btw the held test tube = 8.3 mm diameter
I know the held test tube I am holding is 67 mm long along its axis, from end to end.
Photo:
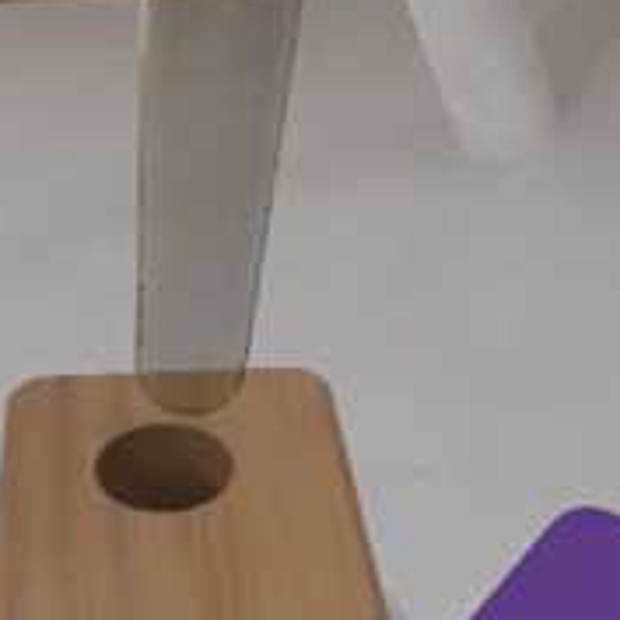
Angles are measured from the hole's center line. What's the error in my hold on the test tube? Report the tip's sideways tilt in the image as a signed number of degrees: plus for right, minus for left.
-3°
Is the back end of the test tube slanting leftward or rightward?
It slants rightward.
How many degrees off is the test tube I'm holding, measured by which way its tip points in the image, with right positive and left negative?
-3°
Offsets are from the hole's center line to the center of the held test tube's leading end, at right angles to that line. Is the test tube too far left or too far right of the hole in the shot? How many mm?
Right, 2 mm
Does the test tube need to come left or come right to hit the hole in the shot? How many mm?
Left, 2 mm
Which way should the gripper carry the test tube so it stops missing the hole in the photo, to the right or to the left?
It should carry it to the left.
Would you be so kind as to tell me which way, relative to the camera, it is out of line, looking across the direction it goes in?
Away from the camera
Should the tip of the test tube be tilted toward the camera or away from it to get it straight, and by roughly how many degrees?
Toward the camera, 18°
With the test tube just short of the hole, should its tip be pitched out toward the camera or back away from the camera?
Out toward the camera
